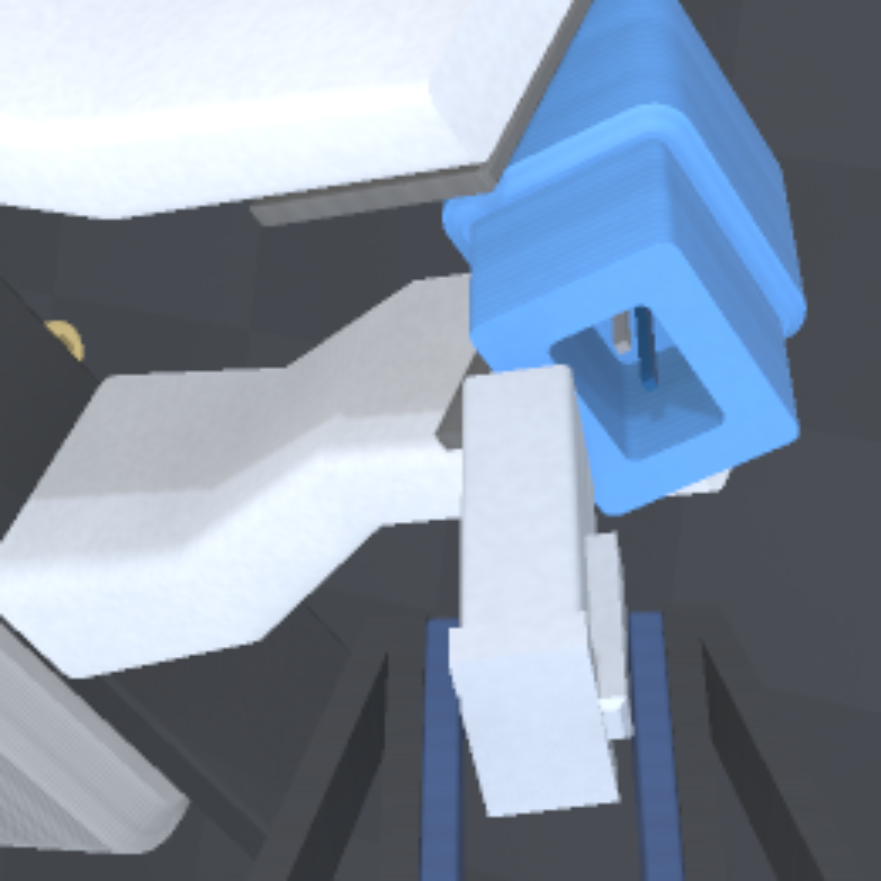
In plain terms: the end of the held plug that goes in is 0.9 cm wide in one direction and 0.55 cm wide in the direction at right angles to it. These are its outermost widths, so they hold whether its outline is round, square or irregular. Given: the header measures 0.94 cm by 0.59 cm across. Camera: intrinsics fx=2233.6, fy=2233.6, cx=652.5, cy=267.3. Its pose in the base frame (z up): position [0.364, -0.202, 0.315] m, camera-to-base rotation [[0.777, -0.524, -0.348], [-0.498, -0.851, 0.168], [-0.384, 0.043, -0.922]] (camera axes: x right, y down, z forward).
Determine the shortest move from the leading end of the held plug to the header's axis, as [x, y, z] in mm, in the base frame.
[5.2, -1.9, -1.7]
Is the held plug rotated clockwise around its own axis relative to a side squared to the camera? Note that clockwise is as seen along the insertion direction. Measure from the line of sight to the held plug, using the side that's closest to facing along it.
no
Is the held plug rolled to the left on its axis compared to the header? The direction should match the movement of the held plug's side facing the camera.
no
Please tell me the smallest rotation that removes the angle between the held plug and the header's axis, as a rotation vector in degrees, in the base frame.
[0, 0, 0]
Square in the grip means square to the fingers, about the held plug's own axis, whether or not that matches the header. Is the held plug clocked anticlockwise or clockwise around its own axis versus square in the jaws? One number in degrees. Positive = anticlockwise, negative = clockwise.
7
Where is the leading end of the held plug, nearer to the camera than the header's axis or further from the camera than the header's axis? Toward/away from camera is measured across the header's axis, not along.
further
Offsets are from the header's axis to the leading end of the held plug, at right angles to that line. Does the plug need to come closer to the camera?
Yes.
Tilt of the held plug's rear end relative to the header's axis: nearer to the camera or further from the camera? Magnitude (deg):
0°
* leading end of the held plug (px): (529, 432)
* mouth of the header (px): (638, 385)
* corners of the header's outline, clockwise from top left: (543, 347), (645, 301), (729, 421), (630, 464)
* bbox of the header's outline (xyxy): [543, 301, 729, 464]
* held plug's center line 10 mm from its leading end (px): (532, 573)
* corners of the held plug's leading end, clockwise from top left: (461, 373), (570, 359), (594, 489), (490, 502)
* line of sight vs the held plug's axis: 42°
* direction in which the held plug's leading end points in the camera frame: [-0.06, -0.61, 0.79]
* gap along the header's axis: 1.9 mm
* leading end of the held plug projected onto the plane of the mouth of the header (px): (528, 408)
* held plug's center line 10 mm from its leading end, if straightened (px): (532, 573)
